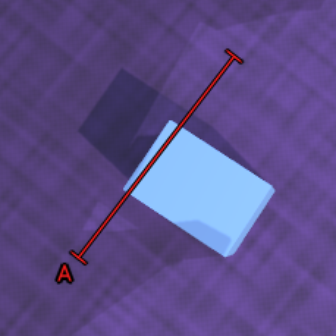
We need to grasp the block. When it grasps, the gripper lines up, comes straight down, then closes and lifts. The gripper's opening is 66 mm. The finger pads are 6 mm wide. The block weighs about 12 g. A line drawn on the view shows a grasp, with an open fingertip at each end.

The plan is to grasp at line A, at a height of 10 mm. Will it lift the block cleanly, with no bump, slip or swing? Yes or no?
Yes
